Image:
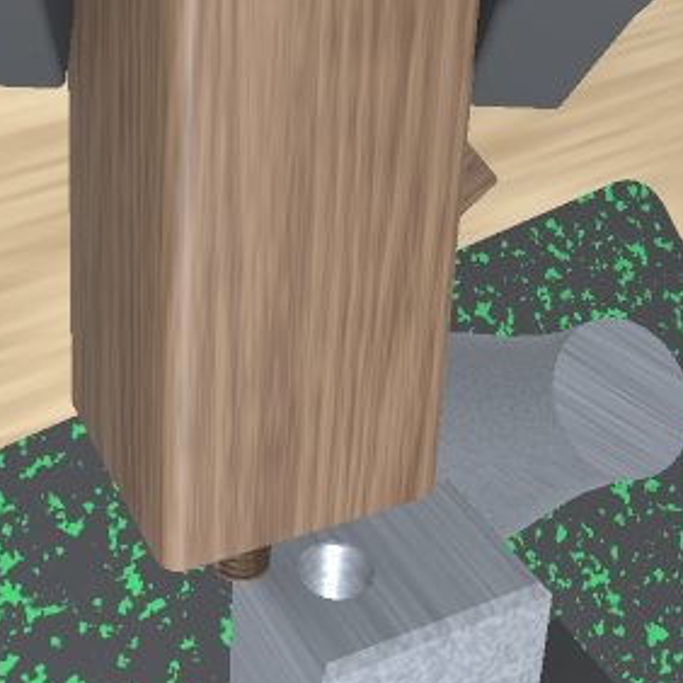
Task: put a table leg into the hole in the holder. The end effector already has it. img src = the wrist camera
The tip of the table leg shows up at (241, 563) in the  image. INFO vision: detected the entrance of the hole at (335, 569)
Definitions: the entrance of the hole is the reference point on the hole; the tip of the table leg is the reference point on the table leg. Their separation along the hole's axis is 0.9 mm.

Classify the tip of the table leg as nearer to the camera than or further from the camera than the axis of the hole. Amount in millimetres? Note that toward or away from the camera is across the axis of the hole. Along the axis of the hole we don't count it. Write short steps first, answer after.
Tip at (241, 563), hole at (335, 569)
Gap along the axis ≈ 0.9 mm
Pushed straight in, it lands at (240, 569)
Its miss has a component of 6.6 px nearer to the camera
Scale that way ≈ 7.35 px/mm
Offset = 6.6 / 7.35 = 0.9 mm
Answer: 0.9 mm nearer
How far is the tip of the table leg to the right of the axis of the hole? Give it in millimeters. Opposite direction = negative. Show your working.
Tip at (241, 563), hole at (335, 569)
Gap along the axis ≈ 0.9 mm
Pushed straight in, it lands at (240, 569)
Its miss has a component of 94.8 px to the left
Scale that way ≈ 10.0 px/mm
Offset = 94.8 / 10.0 = 9.5 mm
Answer: -9.5
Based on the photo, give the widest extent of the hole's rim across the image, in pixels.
74
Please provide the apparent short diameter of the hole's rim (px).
54
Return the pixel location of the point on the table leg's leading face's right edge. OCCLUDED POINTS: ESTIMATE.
(270, 565)
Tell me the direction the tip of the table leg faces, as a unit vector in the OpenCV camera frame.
[-0.04, 0.93, 0.36]
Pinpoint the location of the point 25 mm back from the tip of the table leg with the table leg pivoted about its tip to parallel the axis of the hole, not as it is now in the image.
(248, 351)
